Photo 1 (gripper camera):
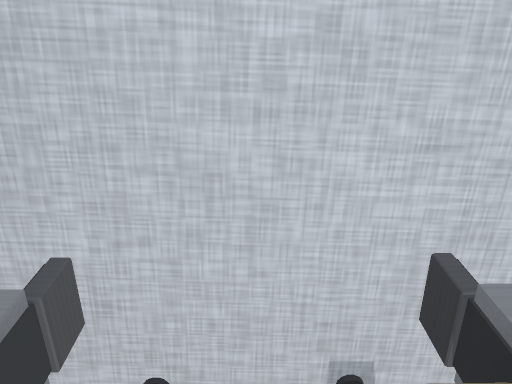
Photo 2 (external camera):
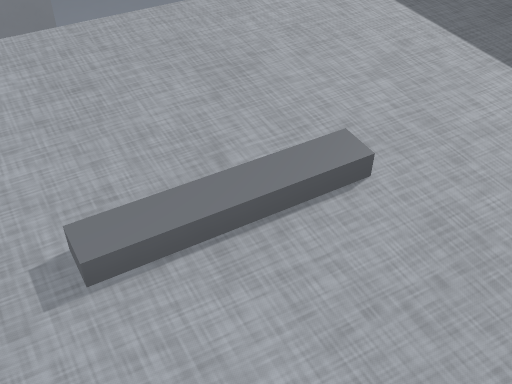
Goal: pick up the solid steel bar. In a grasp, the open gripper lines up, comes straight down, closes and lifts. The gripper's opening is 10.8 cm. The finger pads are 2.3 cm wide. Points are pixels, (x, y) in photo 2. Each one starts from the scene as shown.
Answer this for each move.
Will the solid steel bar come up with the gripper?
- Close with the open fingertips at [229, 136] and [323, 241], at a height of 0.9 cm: Yes
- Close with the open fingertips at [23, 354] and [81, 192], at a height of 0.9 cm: No
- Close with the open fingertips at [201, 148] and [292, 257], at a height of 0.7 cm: Yes
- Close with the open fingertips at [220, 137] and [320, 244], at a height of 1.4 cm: Yes
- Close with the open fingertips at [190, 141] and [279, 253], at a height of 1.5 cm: Yes
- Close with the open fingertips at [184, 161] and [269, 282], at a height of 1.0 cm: Yes
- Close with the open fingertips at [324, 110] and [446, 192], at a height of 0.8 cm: No
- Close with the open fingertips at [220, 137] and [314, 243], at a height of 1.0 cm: Yes
